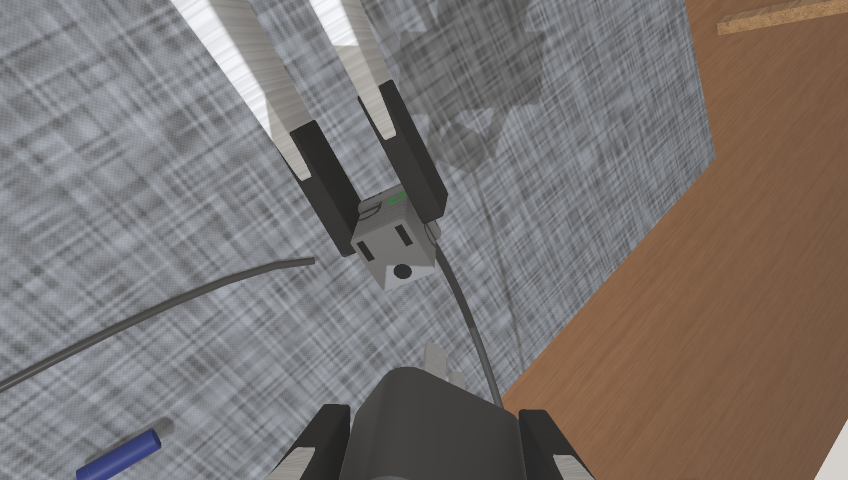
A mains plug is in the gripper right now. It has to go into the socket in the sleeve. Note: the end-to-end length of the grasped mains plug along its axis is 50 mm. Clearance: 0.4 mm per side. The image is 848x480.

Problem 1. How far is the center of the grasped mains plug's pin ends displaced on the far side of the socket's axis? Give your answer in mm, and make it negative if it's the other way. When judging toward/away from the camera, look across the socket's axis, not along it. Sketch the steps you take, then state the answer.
Tip at (439, 367), socket at (393, 256)
Gap along the axis ≈ 16.3 mm
Pushed straight in, it lands at (440, 328)
Its miss has a component of 66.8 px away from the camera
Scale that way ≈ 2.54 px/mm
Offset = 66.8 / 2.54 = 26.3 mm
=> 26.3
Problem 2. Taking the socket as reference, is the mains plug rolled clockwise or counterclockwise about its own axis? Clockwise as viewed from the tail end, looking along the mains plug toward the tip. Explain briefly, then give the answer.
Across its tip, its midline runs from (415, 355) to (463, 378)
Matched to the socket, that would run from (427, 347) to (451, 386)
So it's rolled about 33° counterclockwise
=> counterclockwise
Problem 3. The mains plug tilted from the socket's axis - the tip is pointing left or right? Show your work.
Tip at (439, 367)
30 mm back along its center line: (433, 459)
If it were straight, that would be at (436, 463)
The difference has a component of 3.5 px left
At about 4.21 px/mm, that's 3.5 / 4.21 = 0.8 mm
Its tail end leans asin(0.8 / 30) = 2° that way, so its tip points right
=> right
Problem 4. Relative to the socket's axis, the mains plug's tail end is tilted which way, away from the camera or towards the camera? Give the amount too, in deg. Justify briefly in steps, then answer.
If it were straight, the mains plug would be seen about 47° from end-on
It's seen about 45° from end-on
Its tail end leans 47 - 45 = 2° towards the camera, so its tip points away from the camera
=> 2° towards
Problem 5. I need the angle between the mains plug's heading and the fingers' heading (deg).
31
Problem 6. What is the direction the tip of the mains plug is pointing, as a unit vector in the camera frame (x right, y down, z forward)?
[0.08, -0.49, 0.87]
